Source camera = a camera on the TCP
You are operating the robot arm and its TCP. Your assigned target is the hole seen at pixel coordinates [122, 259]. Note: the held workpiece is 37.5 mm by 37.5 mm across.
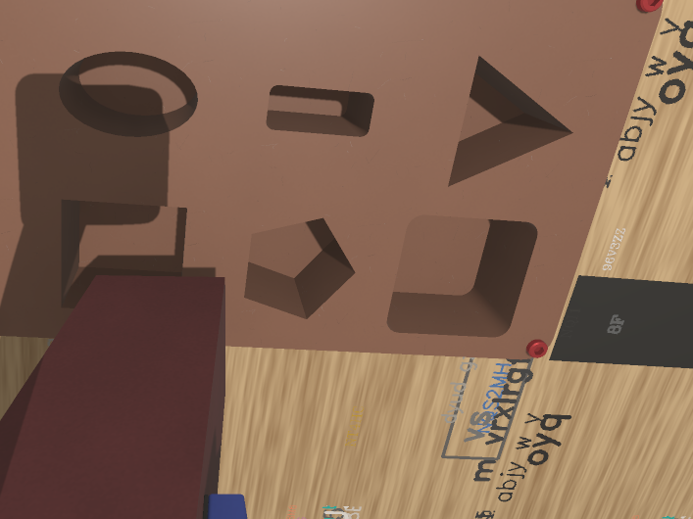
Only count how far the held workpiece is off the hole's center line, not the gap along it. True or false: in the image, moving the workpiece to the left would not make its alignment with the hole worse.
True
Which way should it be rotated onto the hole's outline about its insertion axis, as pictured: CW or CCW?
CW
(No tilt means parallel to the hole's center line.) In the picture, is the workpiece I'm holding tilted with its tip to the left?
No
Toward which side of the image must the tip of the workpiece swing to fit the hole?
Left
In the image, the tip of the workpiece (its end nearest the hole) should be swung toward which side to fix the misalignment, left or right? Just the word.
left
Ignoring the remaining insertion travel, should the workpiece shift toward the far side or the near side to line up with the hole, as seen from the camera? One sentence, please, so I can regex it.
It should shift toward the near side.
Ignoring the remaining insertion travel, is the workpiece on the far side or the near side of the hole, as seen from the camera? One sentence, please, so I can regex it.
It is on the far side.
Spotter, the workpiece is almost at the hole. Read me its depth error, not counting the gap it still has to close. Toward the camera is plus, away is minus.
-13.6 mm
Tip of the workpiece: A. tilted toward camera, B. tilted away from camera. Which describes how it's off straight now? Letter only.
B
